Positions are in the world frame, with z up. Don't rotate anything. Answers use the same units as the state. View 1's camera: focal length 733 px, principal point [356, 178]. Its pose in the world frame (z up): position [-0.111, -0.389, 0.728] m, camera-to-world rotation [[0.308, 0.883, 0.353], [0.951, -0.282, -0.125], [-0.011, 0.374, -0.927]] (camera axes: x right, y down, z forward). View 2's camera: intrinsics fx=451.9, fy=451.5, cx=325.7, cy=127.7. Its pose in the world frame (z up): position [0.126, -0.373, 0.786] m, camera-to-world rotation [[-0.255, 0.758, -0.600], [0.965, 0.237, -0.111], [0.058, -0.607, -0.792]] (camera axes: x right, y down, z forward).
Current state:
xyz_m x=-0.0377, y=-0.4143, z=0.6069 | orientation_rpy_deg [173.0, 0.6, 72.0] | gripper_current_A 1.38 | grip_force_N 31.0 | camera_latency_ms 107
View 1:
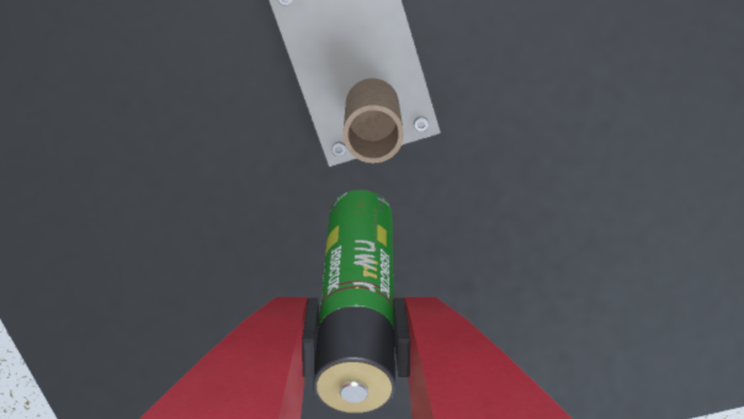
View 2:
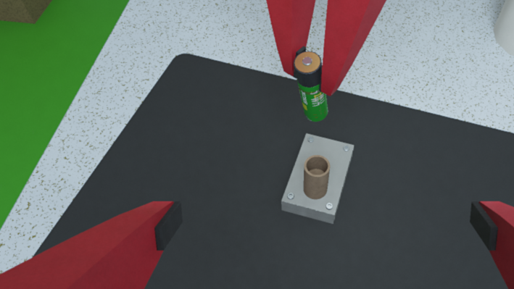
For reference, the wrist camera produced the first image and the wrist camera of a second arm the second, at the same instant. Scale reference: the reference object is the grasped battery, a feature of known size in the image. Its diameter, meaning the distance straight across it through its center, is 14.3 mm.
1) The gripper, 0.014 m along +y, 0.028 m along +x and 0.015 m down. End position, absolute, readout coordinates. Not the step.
x=-0.0097, y=-0.4003, z=0.5919

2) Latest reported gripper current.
1.38 A
